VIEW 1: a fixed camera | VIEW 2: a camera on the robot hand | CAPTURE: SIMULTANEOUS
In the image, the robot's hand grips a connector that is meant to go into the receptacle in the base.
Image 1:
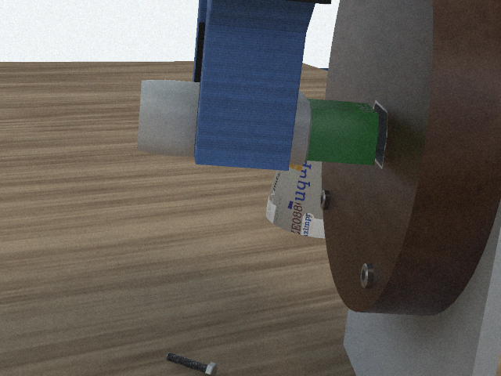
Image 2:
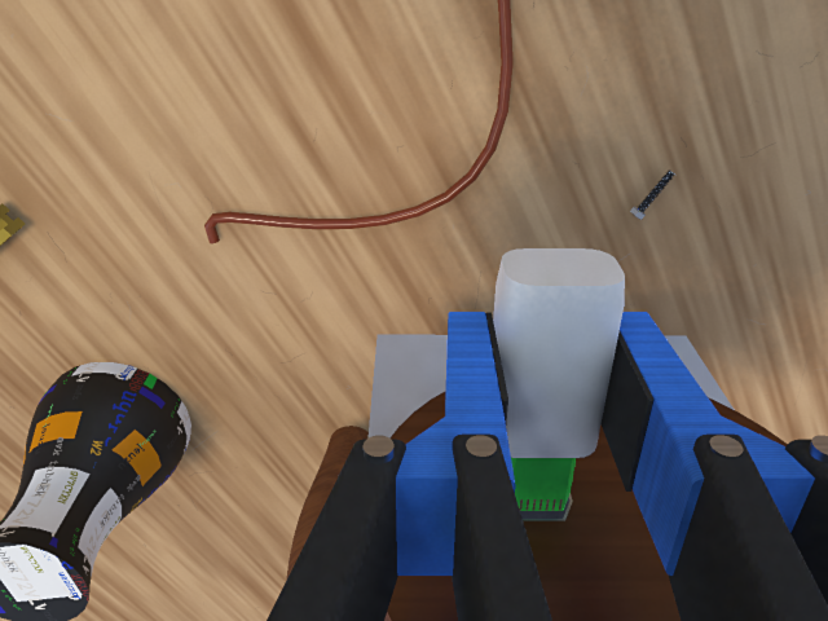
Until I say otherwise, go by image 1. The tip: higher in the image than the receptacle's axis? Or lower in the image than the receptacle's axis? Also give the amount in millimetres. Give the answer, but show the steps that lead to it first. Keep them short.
Tip at (370, 132), receptacle at (377, 132)
Gap along the axis ≈ 2.0 mm
Pushed straight in, it lands at (377, 133)
Its miss has a component of 0.3 px down in the image
Scale that way ≈ 3.9 px/mm
Offset = 0.3 / 3.9 = 0.1 mm
Answer: Lower, 0.1 mm
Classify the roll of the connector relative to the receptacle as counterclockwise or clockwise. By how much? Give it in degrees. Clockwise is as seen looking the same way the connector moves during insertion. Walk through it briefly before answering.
Across its tip, its midline runs from (366, 156) to (373, 108)
Matched to the receptacle, that would run from (366, 156) to (373, 108)
So it's rolled about 0°
Answer: 0°
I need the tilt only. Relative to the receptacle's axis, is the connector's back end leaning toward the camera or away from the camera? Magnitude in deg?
0°
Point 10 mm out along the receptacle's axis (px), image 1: (339, 129)
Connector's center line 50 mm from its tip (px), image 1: (175, 117)
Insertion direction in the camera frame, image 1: [0.99, 0.07, 0.12]
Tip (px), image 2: (532, 490)
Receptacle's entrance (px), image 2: (531, 496)
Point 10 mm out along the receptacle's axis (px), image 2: (535, 465)
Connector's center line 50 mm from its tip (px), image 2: (556, 307)
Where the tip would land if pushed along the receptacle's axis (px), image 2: (531, 496)
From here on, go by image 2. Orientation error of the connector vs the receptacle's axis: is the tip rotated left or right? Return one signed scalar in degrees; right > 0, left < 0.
0
